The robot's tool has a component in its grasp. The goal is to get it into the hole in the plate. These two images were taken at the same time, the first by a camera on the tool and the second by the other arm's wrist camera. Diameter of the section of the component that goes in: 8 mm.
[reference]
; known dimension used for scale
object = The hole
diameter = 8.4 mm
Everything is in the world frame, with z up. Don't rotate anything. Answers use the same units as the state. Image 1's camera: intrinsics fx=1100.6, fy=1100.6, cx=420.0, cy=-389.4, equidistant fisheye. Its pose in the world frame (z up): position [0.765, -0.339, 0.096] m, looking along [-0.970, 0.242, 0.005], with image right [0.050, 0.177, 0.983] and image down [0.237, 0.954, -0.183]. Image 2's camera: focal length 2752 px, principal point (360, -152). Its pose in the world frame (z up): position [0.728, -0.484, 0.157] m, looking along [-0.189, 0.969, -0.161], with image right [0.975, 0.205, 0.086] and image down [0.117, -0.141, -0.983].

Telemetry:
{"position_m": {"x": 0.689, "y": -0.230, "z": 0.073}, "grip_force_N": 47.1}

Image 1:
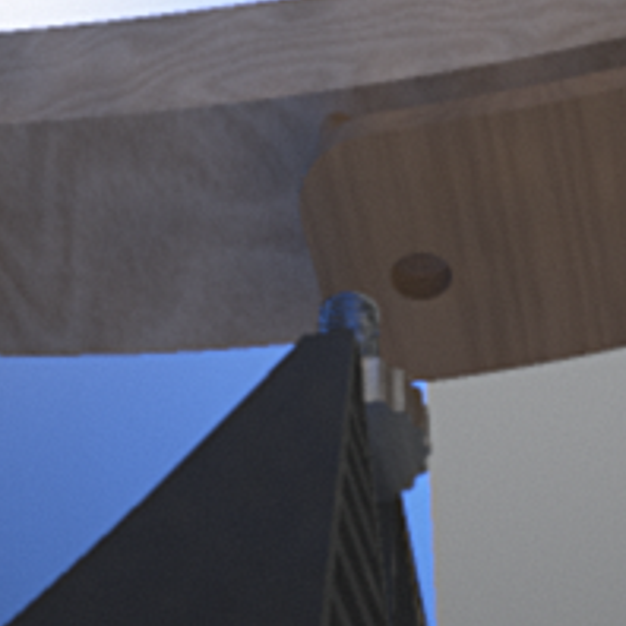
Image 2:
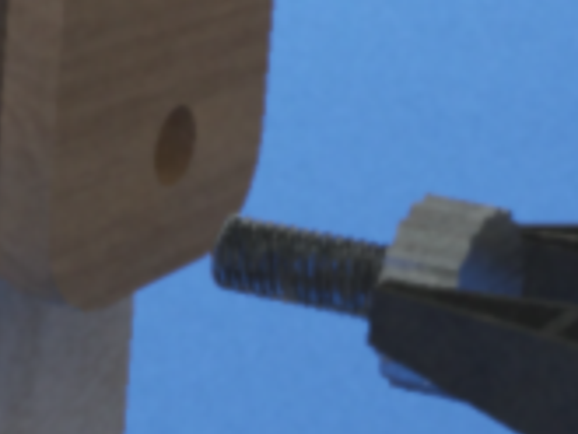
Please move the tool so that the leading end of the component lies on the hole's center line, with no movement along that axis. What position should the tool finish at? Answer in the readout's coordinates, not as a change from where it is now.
{"x": 0.689, "y": -0.229, "z": 0.082}
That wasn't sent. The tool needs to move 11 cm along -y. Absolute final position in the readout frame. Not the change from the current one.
{"x": 0.689, "y": -0.340, "z": 0.073}
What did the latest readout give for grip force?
47.1 N
